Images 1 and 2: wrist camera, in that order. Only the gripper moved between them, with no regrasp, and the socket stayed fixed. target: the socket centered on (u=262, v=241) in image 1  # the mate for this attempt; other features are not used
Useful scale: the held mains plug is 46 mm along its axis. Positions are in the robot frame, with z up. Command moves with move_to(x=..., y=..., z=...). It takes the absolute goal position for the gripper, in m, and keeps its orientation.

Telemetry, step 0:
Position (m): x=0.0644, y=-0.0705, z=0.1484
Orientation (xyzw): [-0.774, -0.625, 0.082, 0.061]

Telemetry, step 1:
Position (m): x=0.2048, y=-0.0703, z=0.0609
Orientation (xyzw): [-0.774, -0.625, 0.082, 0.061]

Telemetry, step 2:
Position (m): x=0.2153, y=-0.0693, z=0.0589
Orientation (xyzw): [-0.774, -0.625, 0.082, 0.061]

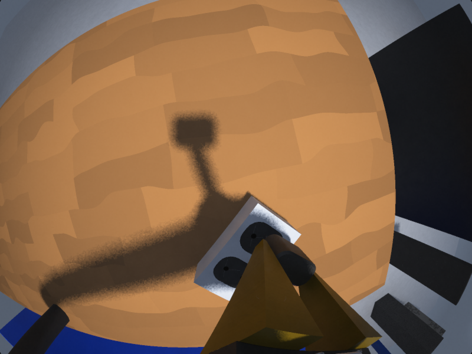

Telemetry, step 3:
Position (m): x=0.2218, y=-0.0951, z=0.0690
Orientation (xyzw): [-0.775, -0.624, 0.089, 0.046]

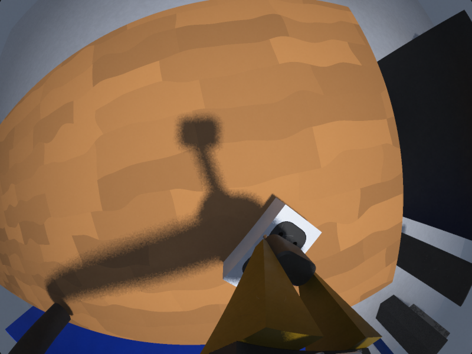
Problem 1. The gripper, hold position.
move_to(x=0.2218, y=-0.0951, z=0.0690)
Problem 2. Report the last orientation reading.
[-0.775, -0.624, 0.089, 0.046]
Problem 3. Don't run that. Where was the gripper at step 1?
x=0.2048, y=-0.0703, z=0.0609
